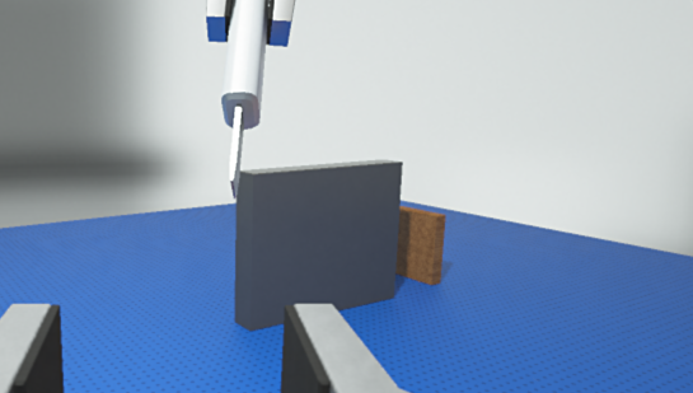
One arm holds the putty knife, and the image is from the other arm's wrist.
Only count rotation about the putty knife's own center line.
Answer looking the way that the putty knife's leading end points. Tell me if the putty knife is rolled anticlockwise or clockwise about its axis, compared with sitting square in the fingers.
clockwise
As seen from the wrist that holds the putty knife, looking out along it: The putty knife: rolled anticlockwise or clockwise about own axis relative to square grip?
clockwise
